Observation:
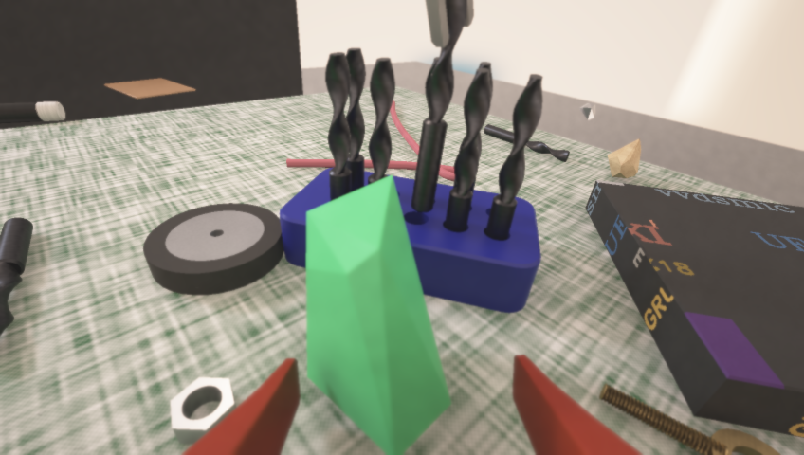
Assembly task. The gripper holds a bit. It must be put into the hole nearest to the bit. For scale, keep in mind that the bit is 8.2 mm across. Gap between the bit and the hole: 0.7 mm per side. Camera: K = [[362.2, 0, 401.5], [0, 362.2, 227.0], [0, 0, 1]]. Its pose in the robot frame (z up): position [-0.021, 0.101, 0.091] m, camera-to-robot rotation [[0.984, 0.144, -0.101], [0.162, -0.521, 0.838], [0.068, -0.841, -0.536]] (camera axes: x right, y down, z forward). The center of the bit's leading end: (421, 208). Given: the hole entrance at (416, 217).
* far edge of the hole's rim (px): (416, 211)
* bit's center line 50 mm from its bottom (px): (445, 60)
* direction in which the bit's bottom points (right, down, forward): [-0.12, 0.87, 0.48]
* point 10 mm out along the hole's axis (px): (418, 194)
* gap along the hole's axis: 4.9 mm
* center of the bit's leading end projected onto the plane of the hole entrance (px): (420, 220)

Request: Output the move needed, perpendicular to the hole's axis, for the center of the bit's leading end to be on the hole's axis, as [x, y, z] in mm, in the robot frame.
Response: [-1.8, 1.1, 0.0]

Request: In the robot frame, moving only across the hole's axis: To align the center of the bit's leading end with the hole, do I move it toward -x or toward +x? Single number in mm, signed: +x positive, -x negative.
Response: -1.8

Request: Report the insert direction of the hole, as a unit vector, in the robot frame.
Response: [0.00, 0.00, -1.00]

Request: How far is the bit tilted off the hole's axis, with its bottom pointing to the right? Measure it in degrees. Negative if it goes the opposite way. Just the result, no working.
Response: -2

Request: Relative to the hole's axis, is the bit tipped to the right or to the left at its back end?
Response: right

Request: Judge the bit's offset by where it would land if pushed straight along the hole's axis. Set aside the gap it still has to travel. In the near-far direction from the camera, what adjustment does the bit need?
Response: Move it farther from the camera.

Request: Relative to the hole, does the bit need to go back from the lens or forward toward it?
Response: Back from the lens, 1.2 mm.

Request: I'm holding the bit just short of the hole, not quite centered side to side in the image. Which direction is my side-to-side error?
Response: Rightward.

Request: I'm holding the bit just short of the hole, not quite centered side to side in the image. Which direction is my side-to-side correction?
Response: Leftward.

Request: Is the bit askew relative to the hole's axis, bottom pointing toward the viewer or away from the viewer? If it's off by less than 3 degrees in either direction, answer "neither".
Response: toward

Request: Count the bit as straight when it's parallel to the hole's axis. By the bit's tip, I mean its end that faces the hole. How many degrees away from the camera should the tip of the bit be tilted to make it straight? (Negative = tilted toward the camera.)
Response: 4°
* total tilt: 5 degrees
